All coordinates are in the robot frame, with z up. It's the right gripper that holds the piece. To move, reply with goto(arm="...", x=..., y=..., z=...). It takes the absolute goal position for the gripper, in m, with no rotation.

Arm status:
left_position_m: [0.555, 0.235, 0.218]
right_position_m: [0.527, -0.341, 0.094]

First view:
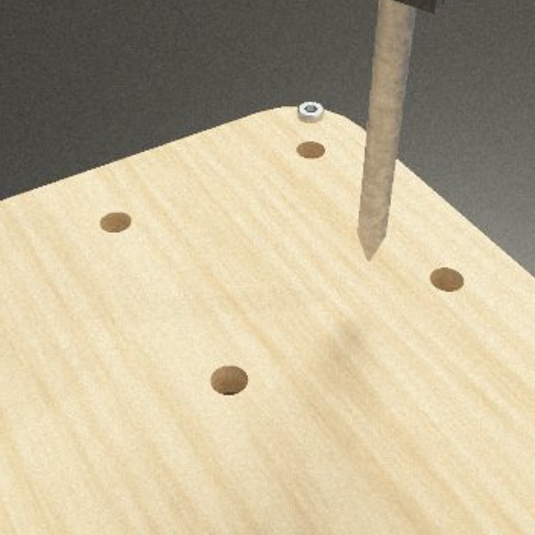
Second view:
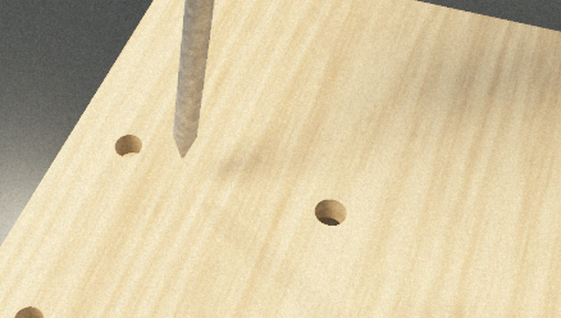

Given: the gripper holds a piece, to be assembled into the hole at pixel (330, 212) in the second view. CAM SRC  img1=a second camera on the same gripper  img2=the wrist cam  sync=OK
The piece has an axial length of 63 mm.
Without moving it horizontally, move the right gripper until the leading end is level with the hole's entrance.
goto(arm="right", x=0.527, y=-0.341, z=0.087)
